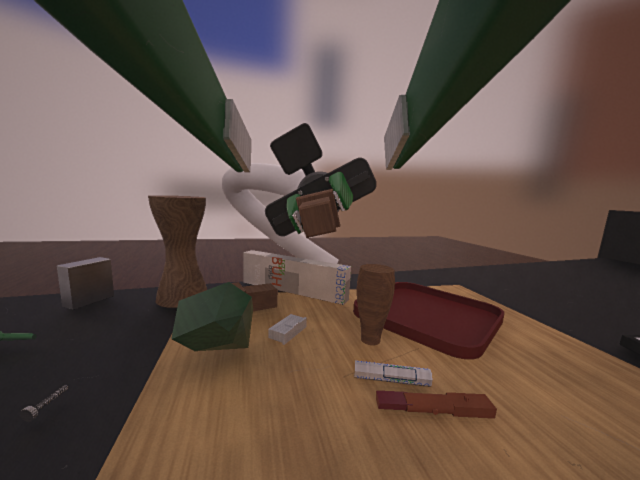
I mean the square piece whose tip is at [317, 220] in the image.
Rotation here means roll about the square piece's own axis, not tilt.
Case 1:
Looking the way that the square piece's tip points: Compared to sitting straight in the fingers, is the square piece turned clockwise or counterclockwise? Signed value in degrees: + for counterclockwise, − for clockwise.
14
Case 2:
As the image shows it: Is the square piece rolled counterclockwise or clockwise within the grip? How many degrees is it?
Clockwise, 14°
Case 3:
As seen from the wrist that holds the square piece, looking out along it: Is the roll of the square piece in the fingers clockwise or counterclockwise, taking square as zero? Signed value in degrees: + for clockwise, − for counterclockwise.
-14
